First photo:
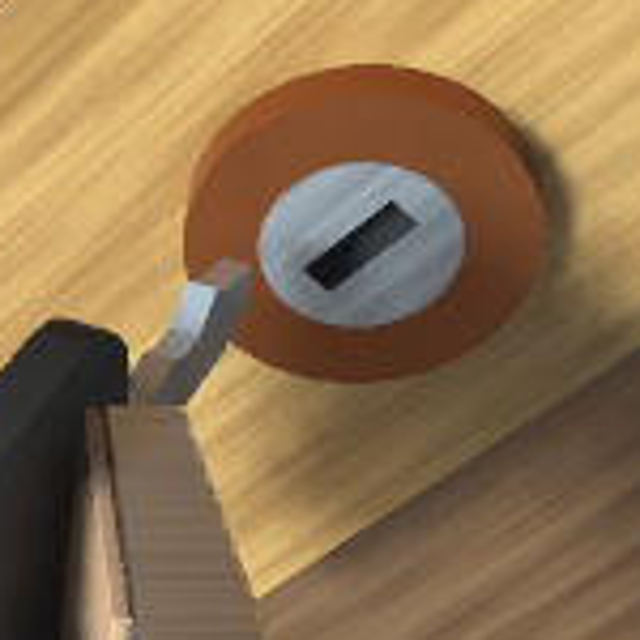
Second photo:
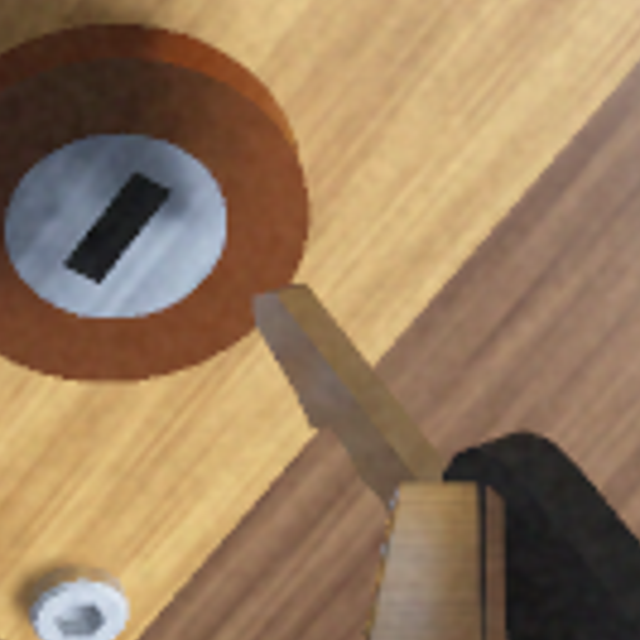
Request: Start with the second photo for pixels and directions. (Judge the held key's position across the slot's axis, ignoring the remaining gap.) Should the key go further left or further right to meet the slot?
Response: left

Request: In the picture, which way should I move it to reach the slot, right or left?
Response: left

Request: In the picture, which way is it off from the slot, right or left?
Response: right

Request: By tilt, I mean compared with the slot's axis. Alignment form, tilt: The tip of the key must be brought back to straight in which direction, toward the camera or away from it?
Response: The tip must be brought back 6° away from the camera.

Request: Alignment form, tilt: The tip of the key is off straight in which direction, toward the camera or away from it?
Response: The tip is off straight by 6° toward the camera.

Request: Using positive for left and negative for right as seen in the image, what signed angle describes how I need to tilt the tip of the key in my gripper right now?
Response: -18°

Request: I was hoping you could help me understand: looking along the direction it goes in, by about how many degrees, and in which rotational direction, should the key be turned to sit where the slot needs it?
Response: 38° clockwise

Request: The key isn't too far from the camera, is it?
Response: Yes, it is.

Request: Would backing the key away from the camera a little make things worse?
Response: Yes
